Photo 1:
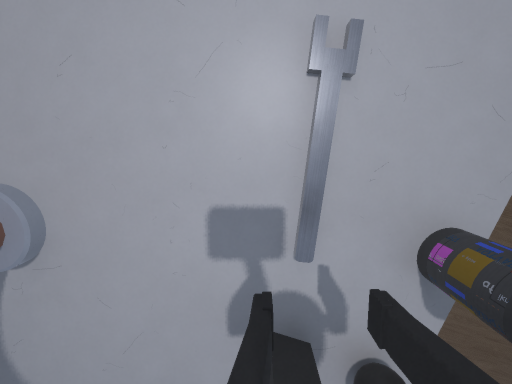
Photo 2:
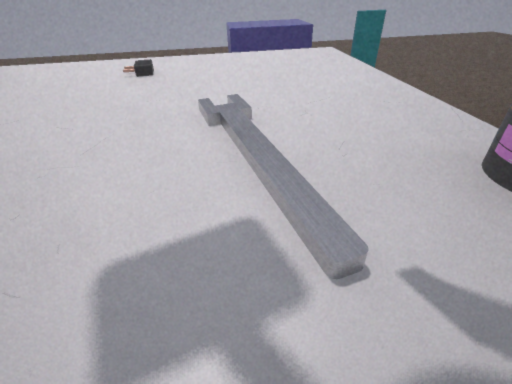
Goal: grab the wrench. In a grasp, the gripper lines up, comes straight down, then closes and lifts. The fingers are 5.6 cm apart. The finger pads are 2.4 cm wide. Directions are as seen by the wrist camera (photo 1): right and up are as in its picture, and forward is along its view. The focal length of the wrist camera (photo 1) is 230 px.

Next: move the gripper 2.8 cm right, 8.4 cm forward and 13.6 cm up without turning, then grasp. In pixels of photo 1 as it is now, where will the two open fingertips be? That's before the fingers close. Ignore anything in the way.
(294, 123) and (353, 121)

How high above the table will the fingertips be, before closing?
0.5 cm

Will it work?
Yes

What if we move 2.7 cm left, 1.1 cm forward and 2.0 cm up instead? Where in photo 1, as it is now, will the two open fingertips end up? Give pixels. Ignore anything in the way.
(228, 271) and (317, 269)

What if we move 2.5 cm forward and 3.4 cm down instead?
(269, 341) and (350, 339)

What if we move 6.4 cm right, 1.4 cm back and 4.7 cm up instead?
(395, 234) and (503, 232)
